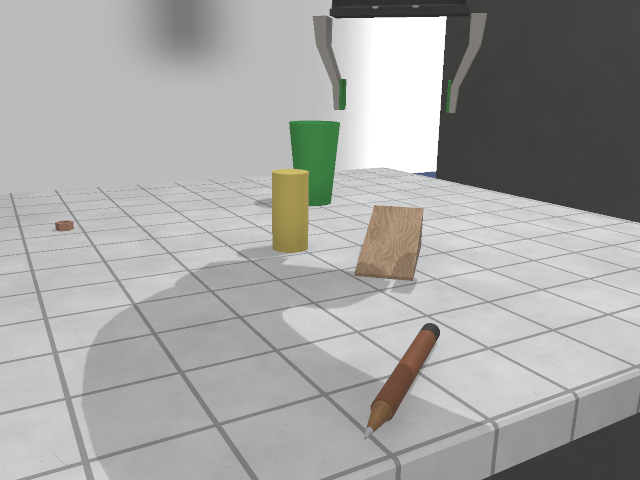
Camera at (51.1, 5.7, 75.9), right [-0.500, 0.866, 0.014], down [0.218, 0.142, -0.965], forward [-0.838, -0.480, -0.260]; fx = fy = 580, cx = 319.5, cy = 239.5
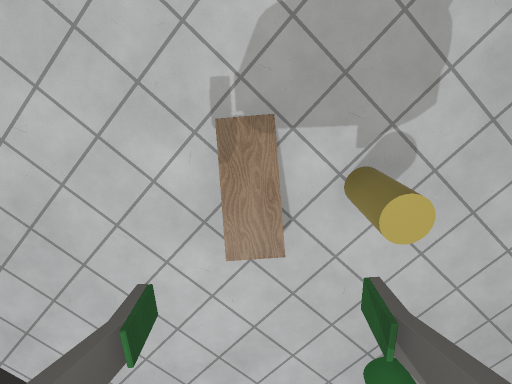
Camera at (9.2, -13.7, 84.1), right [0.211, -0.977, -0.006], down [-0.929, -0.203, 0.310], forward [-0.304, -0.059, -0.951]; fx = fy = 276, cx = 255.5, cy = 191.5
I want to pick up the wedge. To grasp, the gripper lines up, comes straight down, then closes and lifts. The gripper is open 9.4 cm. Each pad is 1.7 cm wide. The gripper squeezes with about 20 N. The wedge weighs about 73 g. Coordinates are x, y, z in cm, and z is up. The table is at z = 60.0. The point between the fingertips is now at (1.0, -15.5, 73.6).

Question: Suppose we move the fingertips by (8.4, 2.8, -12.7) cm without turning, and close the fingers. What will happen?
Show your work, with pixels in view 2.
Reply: Open fingertips: (187, 99) and (305, 94)
Their height above the table: 0.8 cm
Way in: clear.
Between the pads: nothing. They close 2.2 cm to the side of it.
Answer: The fingers miss it, and close on air.
